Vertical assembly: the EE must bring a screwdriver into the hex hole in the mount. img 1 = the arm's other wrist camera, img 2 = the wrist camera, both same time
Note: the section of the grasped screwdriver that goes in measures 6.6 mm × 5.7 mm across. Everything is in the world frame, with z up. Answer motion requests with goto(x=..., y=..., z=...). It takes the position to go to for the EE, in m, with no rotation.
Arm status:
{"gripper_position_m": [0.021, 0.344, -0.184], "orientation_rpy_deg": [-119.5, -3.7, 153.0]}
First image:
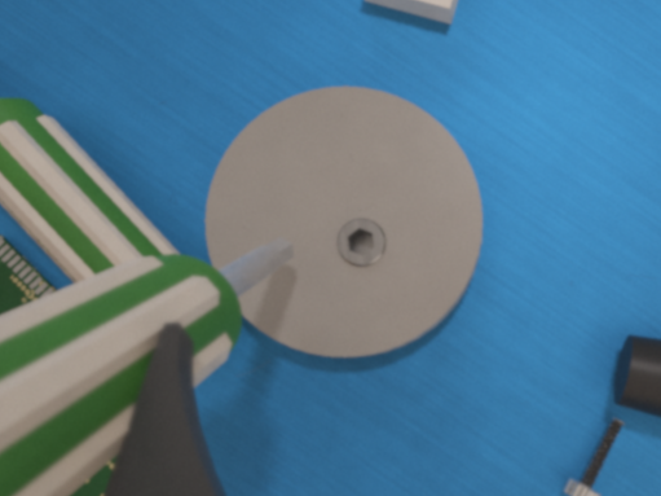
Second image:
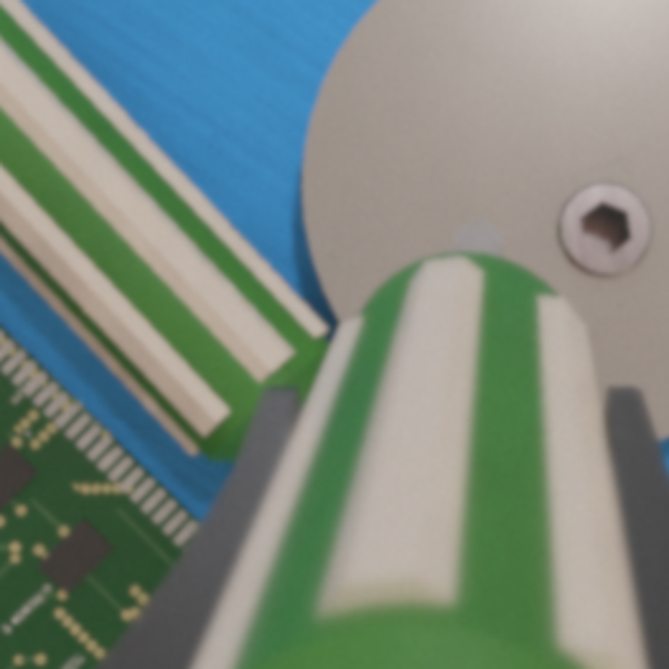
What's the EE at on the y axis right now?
0.344 m
